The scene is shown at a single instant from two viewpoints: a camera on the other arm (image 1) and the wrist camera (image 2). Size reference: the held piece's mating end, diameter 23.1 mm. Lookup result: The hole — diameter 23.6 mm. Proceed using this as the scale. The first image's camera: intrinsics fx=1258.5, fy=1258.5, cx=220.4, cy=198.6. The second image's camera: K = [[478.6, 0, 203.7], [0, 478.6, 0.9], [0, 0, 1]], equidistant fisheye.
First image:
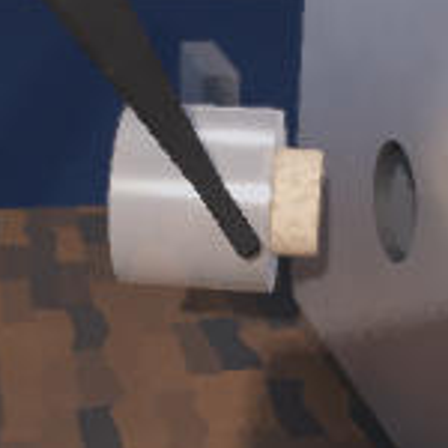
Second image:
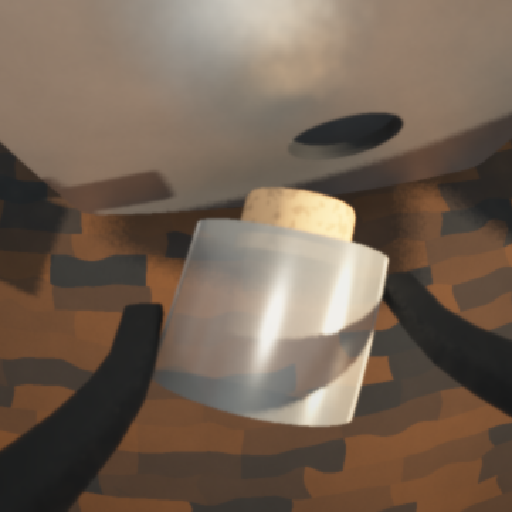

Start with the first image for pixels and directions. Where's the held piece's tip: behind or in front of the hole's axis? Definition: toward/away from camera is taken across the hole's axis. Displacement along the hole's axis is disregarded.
Behind
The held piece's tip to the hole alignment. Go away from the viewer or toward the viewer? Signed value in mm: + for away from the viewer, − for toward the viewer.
-12
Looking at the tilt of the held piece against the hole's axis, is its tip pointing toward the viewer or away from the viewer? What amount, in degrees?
Toward, 19°
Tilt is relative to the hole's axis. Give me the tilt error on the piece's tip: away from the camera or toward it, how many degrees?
Toward the camera, 19°
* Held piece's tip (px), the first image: (320, 204)
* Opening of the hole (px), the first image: (393, 201)
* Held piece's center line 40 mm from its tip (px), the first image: (136, 193)
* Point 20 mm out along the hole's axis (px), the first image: (300, 206)
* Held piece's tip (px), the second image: (301, 204)
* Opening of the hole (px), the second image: (346, 138)
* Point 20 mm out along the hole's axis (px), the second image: (364, 228)
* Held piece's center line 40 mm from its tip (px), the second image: (251, 390)
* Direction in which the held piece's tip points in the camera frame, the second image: [0.28, -0.77, 0.57]
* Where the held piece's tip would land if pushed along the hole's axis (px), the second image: (293, 151)
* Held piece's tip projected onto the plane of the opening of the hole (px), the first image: (374, 201)
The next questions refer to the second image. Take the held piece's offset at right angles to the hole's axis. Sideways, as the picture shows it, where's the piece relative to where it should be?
Too far left
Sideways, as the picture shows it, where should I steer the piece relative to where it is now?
Further right
